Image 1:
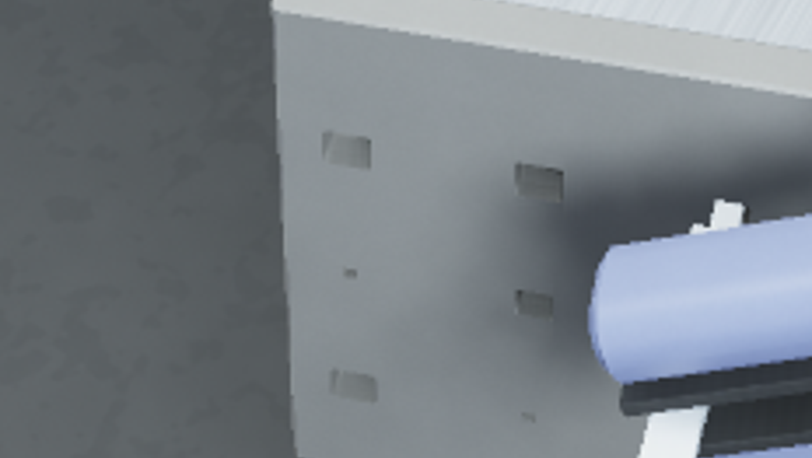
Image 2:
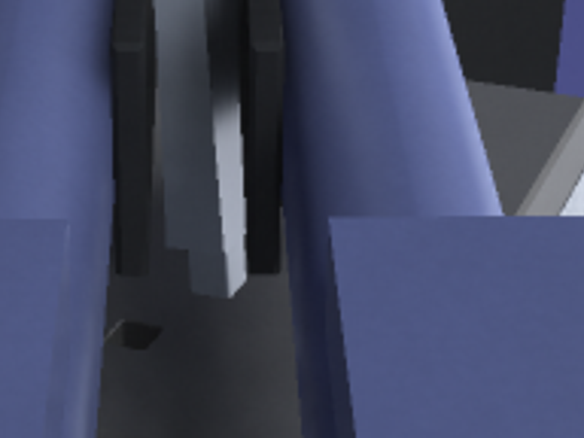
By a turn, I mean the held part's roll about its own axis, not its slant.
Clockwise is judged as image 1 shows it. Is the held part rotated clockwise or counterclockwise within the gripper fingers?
Clockwise
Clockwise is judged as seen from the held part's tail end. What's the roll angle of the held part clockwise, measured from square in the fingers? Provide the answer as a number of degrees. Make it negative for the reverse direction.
+24.7
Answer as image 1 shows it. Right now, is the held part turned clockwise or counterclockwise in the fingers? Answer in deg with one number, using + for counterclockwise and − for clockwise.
-24.7
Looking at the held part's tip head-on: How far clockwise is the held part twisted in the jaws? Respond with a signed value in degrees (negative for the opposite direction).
-24.7
